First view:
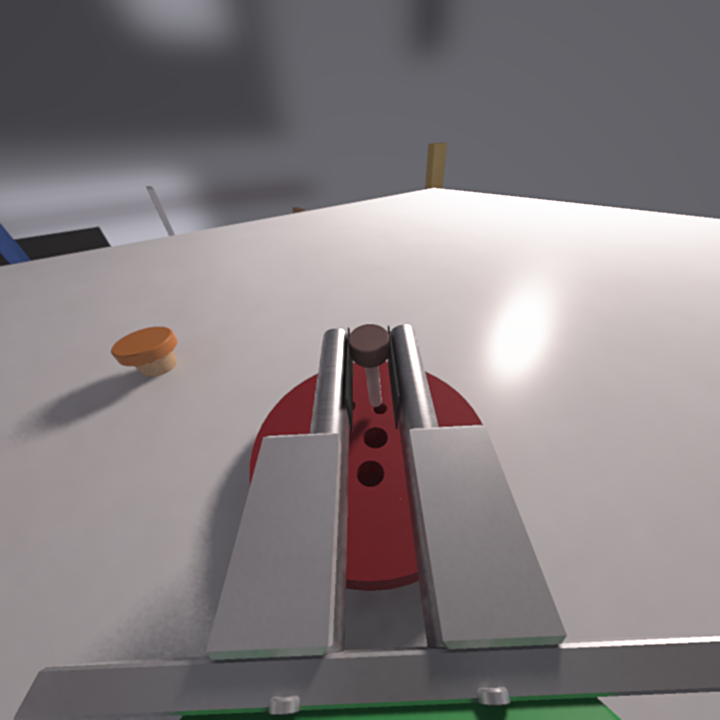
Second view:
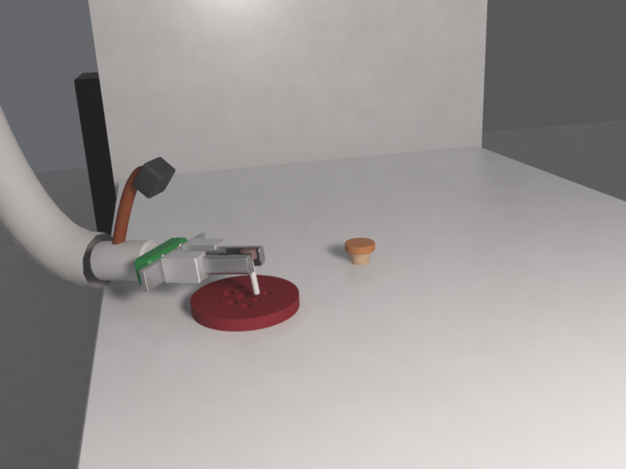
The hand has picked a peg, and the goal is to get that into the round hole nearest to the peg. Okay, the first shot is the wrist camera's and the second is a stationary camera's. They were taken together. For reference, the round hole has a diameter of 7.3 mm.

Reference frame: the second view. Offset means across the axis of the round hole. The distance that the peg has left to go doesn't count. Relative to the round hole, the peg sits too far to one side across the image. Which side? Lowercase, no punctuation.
right
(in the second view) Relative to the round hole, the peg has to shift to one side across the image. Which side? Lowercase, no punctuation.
left
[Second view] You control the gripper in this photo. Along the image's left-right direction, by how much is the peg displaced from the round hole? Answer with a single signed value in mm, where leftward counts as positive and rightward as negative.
-1.0 mm
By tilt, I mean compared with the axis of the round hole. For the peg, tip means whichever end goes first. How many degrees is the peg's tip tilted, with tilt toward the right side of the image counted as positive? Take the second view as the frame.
7°
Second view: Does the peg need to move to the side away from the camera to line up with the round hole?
No
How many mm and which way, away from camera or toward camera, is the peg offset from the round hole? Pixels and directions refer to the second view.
1.8 mm away from the camera.
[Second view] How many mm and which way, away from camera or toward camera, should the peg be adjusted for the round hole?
1.8 mm toward the camera.
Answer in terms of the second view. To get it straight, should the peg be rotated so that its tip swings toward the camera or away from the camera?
Away from the camera
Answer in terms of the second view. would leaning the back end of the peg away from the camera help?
no
